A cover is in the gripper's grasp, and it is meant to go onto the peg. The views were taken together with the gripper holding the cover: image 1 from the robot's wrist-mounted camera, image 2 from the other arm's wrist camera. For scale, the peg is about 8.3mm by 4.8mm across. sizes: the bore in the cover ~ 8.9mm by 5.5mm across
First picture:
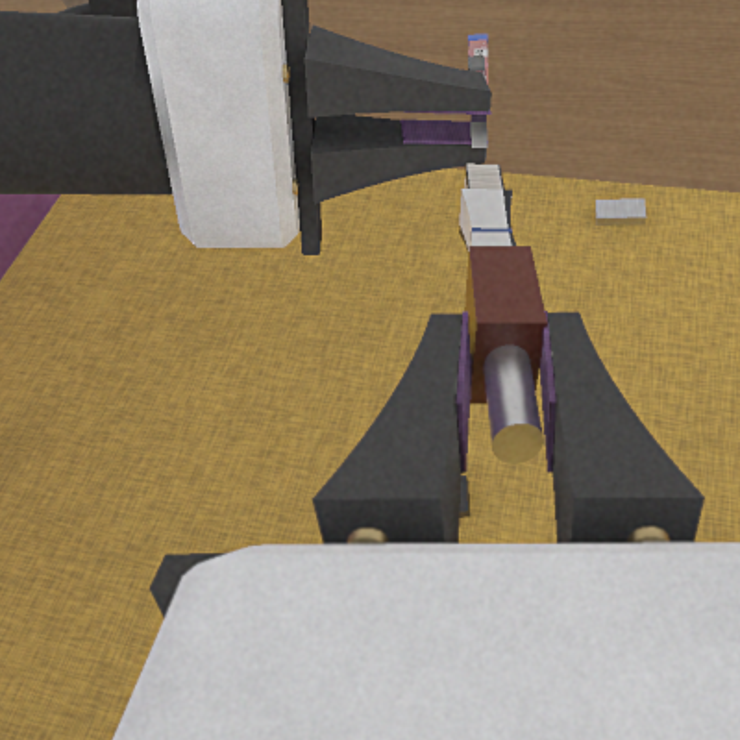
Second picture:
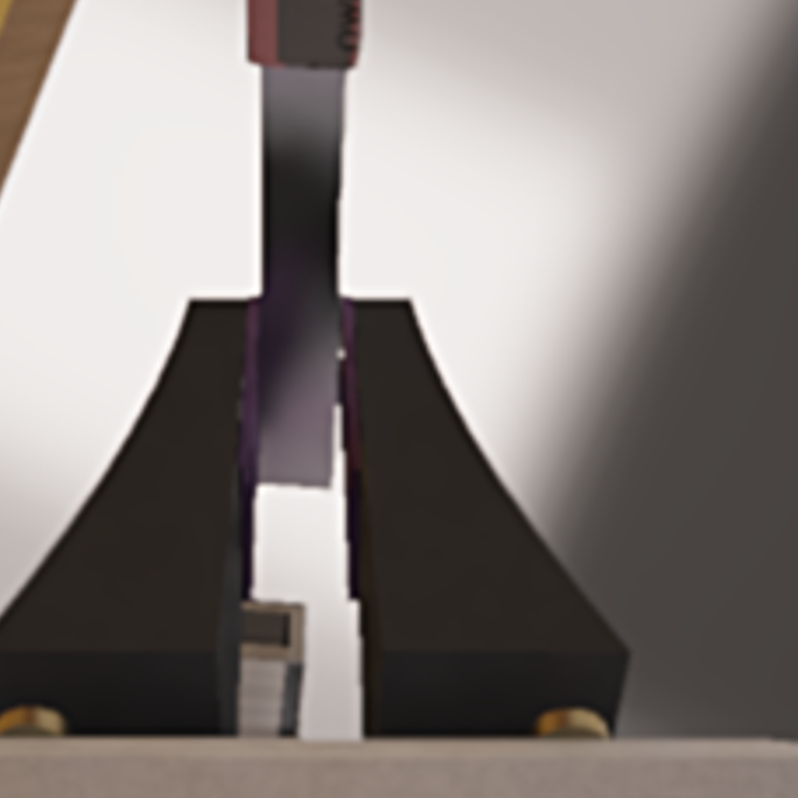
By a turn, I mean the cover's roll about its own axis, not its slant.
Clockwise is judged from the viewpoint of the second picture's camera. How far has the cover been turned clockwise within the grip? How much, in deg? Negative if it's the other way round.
-6
